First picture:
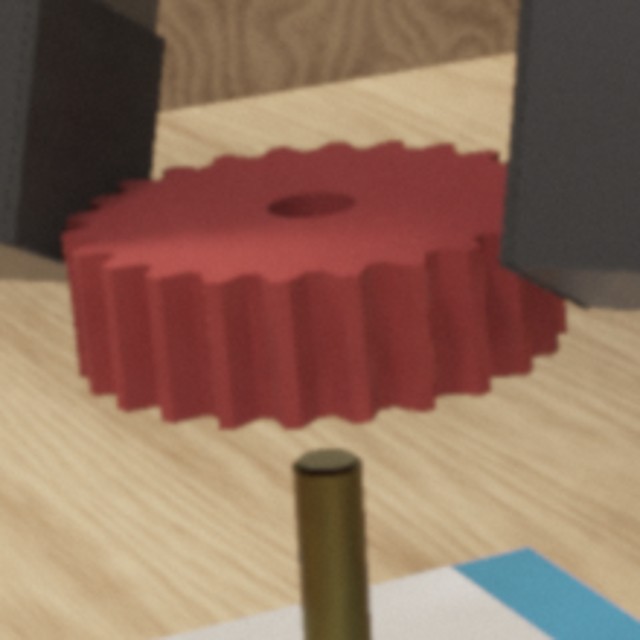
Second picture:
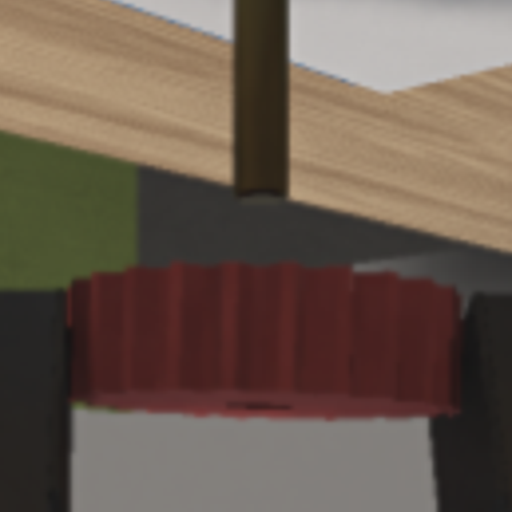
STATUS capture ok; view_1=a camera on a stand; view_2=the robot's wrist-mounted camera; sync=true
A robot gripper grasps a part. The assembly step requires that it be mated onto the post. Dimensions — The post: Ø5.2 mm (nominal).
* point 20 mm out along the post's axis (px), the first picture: (310, 192)
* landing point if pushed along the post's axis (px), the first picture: (330, 455)
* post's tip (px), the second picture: (260, 200)
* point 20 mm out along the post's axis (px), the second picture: (260, 418)
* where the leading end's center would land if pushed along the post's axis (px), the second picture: (262, 199)
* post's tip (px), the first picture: (326, 458)
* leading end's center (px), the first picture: (323, 342)
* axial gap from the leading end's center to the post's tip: 8.7 mm
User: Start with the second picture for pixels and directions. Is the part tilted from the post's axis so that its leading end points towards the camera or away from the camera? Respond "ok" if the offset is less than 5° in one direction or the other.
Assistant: ok
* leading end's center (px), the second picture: (262, 293)
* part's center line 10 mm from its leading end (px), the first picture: (311, 209)
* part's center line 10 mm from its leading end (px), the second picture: (259, 403)
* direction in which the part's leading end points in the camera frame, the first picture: [0.08, 0.96, 0.27]
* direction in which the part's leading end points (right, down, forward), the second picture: [0.04, -1.00, 0.09]
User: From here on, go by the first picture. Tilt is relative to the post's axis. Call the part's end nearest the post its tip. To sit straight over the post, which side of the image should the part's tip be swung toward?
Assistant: Left
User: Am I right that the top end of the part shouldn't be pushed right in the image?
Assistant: No
